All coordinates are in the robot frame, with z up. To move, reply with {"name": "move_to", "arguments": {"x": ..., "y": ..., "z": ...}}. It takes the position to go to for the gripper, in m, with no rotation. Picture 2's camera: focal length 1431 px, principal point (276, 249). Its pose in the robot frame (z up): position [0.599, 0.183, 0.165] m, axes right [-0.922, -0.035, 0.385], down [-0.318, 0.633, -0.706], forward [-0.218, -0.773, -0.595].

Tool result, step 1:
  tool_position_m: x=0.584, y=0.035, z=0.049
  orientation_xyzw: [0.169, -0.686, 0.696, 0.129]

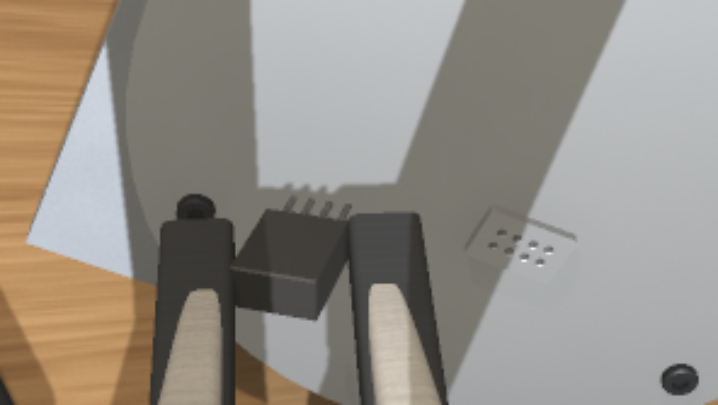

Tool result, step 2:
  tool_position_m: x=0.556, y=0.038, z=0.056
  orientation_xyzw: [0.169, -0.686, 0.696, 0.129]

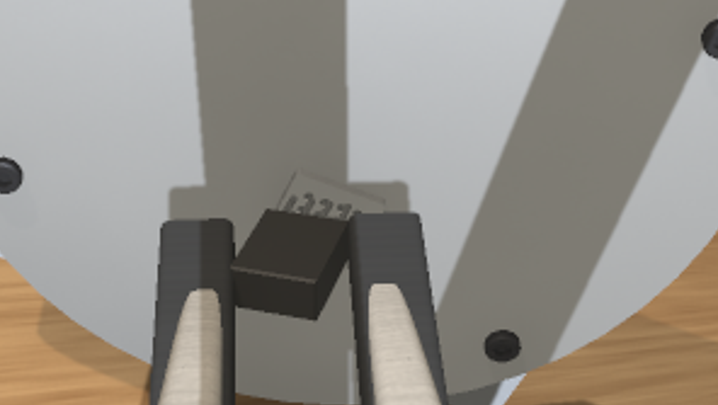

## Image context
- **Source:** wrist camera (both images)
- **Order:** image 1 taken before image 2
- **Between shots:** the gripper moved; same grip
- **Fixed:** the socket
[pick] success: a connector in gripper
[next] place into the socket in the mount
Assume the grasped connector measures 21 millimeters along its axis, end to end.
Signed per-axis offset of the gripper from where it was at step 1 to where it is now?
x=-0.028, y=0.003, z=0.007
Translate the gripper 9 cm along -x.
{"name": "move_to", "arguments": {"x": 0.466, "y": 0.038, "z": 0.056}}
